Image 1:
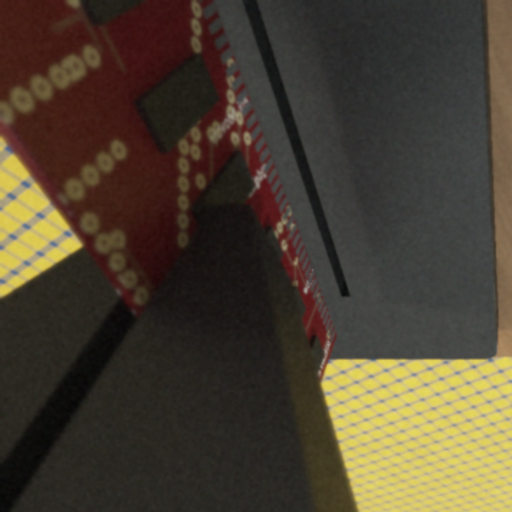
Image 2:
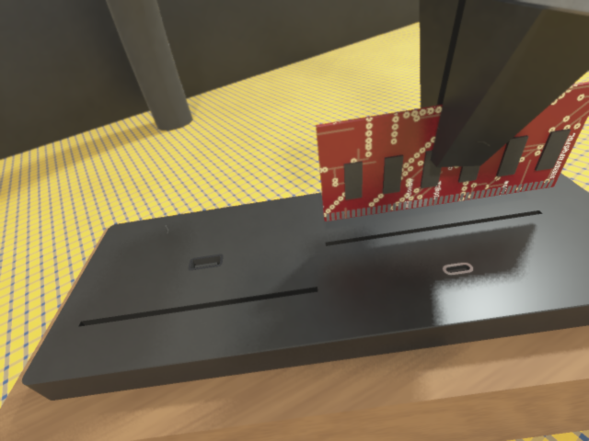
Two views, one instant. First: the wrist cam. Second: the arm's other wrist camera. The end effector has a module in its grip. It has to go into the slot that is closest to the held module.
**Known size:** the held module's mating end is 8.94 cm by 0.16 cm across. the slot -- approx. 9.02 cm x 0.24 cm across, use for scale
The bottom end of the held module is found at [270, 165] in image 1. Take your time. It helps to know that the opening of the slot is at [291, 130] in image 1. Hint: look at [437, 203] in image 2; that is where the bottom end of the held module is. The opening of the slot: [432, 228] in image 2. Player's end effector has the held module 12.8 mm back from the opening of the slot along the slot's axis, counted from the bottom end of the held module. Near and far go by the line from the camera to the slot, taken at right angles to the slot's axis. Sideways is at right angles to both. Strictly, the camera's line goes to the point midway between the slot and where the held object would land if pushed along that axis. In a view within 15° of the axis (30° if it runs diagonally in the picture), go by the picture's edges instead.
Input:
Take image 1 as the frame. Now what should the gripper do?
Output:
It's lined up and straight, so push it straight in.
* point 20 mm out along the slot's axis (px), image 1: [253, 187]
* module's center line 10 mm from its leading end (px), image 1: [249, 197]
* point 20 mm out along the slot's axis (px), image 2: [440, 189]
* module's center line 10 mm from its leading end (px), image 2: [441, 182]
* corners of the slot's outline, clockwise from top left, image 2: [328, 241], [535, 210], [539, 214], [329, 245]
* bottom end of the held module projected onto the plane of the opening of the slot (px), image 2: [432, 227]
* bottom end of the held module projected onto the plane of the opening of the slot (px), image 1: [293, 130]
